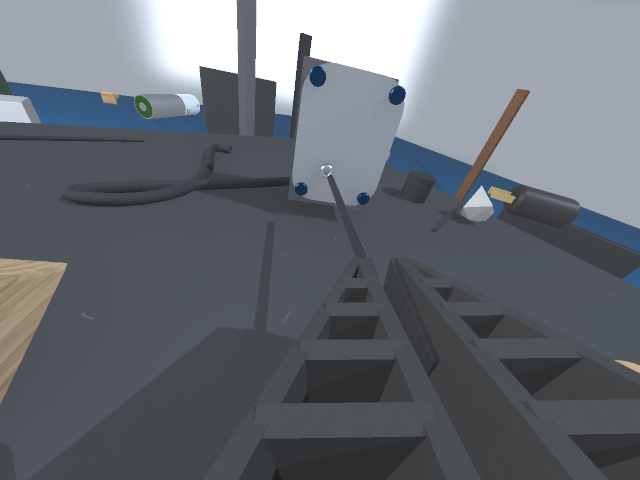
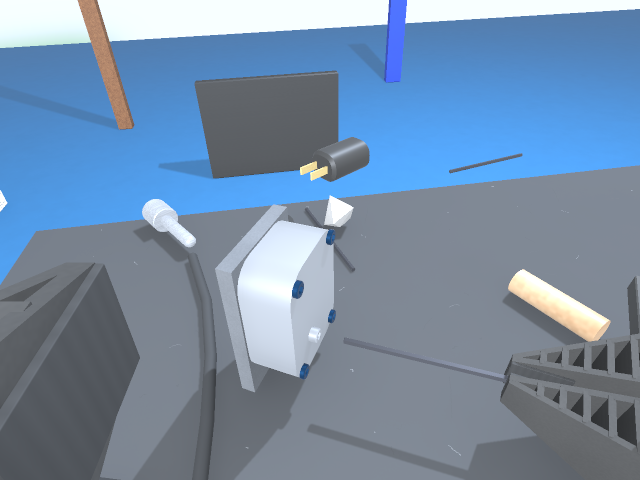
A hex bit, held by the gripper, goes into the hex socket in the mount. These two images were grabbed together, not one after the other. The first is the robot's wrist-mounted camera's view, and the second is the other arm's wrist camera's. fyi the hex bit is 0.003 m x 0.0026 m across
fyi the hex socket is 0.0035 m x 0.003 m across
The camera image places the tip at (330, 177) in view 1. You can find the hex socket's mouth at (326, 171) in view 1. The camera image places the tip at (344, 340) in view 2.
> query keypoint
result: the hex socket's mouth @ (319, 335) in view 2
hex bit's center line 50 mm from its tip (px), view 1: (357, 246)
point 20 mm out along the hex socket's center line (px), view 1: (330, 188)
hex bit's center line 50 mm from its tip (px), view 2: (469, 370)
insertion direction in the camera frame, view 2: [-0.93, -0.20, 0.31]
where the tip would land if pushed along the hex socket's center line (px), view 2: (319, 333)
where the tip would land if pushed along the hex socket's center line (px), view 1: (328, 169)
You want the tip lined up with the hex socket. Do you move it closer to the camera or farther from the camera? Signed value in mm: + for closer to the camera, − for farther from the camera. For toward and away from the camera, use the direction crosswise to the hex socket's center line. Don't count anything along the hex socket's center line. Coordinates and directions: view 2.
-0.8
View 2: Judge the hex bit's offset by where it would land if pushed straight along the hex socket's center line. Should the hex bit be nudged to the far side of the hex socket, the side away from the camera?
Yes
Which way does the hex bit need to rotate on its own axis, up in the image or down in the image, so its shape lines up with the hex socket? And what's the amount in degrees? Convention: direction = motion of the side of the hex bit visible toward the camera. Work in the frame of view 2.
Can't tell exactly from this view: somewhere between 30° up and 8° down. I'd look again from closer, or from another side.
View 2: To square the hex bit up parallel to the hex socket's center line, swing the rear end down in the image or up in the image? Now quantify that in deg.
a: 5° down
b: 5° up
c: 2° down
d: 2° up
c
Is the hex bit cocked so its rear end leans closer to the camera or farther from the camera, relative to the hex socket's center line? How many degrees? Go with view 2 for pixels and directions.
farther, 2°
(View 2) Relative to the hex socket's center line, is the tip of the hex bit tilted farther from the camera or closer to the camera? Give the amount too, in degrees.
closer, 2°
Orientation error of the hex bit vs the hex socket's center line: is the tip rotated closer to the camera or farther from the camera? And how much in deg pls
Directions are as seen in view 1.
closer, 1°
